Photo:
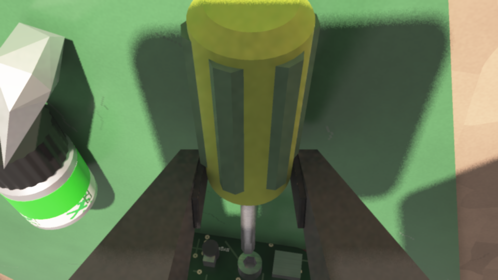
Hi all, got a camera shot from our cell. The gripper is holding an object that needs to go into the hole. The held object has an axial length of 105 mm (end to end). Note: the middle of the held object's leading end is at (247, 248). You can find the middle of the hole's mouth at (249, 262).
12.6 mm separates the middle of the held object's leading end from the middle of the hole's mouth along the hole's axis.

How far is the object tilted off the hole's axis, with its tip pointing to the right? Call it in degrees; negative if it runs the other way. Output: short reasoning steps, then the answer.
Tip at (247, 248)
50 mm back along its center line: (248, 175)
If it were straight, that would be at (248, 175)
The difference has a component of 0.8 px to the right
At about 3.72 px/mm, that's 0.8 / 3.72 = 0.2 mm
Its tail end leans asin(0.2 / 50) = 0° that way
=> 0
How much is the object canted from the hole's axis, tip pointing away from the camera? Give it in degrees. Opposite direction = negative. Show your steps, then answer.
Tip at (247, 248)
50 mm back along its center line: (248, 175)
If it were straight, that would be at (248, 175)
The difference has a component of 0.4 px nearer to the camera
At about 3.17 px/mm, that's 0.4 / 3.17 = 0.1 mm
Its tail end leans asin(0.1 / 50) = 0° that way
=> 0
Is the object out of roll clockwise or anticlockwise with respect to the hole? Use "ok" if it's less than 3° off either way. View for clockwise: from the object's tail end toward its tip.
anticlockwise
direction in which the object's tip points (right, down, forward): [-0.01, 0.60, 0.80]
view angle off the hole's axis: 21°
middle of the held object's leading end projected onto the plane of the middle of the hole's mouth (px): (247, 261)
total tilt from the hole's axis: 0°
